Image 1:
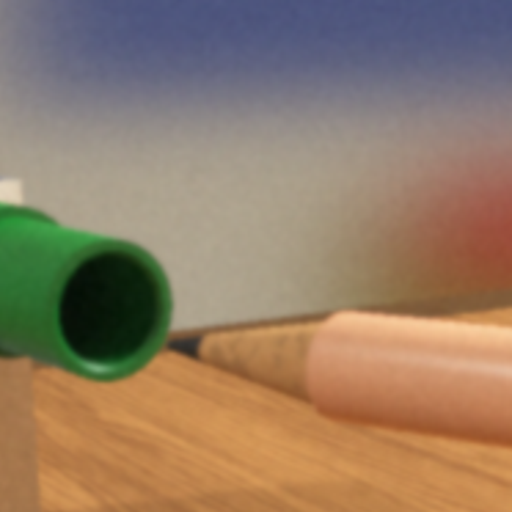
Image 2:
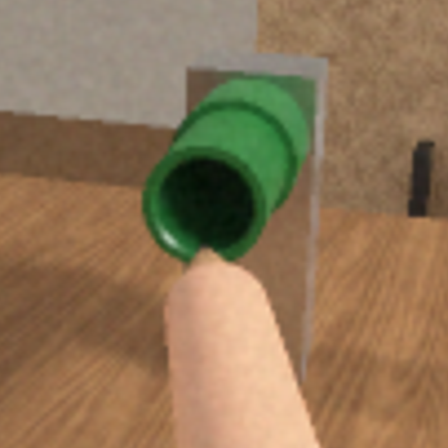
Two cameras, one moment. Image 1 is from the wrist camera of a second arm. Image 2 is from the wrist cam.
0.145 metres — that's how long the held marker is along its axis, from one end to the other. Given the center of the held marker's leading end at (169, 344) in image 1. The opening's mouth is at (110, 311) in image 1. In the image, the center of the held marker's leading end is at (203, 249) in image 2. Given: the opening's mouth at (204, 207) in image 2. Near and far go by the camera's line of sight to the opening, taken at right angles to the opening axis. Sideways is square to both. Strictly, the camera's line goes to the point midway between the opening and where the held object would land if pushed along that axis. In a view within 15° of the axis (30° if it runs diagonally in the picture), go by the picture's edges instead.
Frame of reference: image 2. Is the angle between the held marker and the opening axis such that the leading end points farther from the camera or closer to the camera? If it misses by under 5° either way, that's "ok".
farther

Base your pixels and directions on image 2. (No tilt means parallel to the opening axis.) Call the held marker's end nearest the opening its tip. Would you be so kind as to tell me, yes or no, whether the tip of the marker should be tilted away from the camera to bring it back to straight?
No

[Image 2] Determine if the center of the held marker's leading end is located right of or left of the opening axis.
right

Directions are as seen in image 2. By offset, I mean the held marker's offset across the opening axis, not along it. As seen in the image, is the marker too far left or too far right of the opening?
Too far right

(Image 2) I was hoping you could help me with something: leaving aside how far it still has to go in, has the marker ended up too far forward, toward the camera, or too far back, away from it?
back

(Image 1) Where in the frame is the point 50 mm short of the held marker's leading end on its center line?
(437, 379)

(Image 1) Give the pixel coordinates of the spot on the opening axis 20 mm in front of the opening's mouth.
(176, 330)

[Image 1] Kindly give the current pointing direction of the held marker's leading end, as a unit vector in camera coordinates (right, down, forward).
[-0.71, -0.13, 0.69]

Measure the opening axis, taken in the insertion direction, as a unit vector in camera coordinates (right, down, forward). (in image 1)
[-0.54, -0.21, 0.82]

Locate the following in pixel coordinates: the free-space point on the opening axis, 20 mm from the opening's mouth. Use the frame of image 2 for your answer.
(183, 239)

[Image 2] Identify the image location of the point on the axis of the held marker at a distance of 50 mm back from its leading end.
(225, 350)

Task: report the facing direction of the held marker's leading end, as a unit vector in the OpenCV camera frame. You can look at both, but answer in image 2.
[-0.19, -0.31, 0.93]

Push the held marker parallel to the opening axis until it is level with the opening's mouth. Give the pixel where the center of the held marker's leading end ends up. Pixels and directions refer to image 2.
(216, 226)

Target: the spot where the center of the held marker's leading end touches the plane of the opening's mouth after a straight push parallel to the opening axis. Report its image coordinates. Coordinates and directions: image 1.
(124, 330)
